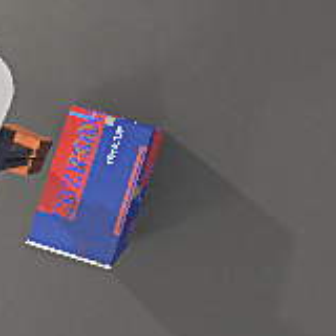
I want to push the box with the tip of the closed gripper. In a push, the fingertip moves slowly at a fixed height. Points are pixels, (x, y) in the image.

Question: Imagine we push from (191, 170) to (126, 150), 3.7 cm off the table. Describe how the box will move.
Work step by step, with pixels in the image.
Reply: In the image, it goes mostly left.
The center of mass is at (102, 180).
The push's line passes above the center of mass.
Pushing left, above the center of mass, turns it counterclockwise.
Answer: It slides, and turns counterclockwise by about 25° (seen from above).
